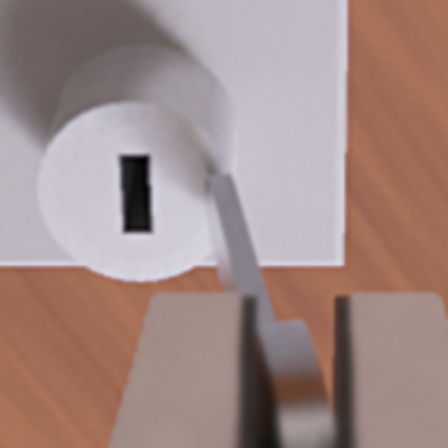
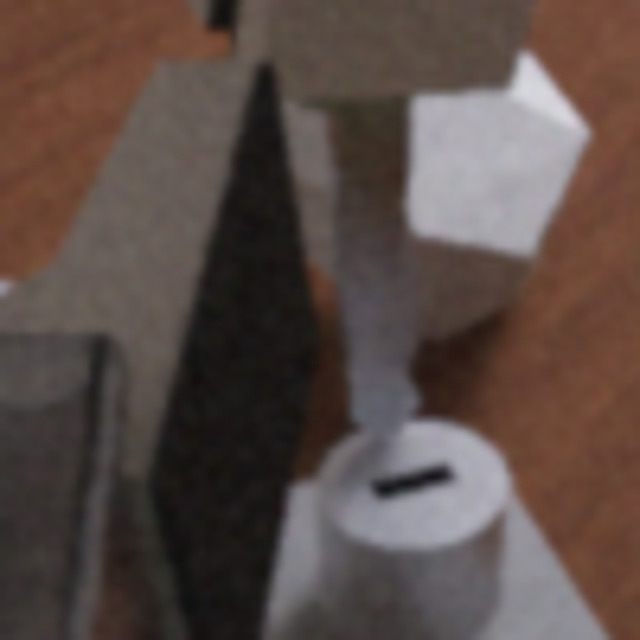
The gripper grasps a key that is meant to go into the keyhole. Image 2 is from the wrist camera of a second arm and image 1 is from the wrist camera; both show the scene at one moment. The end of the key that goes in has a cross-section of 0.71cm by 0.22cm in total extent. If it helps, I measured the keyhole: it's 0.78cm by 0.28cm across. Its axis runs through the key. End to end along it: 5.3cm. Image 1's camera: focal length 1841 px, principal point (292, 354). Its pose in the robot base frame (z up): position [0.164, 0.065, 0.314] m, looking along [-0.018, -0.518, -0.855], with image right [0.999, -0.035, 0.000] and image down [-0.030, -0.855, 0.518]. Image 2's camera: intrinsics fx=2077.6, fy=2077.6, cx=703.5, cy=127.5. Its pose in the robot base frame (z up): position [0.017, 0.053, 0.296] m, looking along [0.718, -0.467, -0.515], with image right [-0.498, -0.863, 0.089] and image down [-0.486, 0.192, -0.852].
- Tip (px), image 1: (217, 196)
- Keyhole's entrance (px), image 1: (136, 194)
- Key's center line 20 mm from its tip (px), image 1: (248, 311)
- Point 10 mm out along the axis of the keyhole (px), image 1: (127, 248)
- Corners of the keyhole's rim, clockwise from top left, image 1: (117, 153), (150, 153), (154, 234), (122, 234)
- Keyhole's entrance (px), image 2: (413, 482)
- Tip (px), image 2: (386, 432)
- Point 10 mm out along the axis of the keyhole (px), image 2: (415, 394)
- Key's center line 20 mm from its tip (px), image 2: (376, 237)
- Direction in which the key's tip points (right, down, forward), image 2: [-0.02, 0.92, 0.40]
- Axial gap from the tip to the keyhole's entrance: 0 mm
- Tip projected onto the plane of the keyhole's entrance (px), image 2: (386, 434)
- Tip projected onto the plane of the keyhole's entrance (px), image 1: (217, 195)
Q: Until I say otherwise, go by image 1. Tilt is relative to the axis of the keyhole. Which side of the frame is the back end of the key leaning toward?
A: Right
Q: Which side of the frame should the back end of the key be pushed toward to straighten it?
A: Left
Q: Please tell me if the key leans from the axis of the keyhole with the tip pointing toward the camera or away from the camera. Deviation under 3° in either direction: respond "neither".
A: neither
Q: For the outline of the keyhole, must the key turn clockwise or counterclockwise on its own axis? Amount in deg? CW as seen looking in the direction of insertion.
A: 1° clockwise
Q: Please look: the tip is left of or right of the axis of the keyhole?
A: Right
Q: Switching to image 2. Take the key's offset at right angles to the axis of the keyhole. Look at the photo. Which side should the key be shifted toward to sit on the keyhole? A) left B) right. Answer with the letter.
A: B
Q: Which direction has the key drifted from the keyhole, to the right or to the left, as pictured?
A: It has drifted to the left.
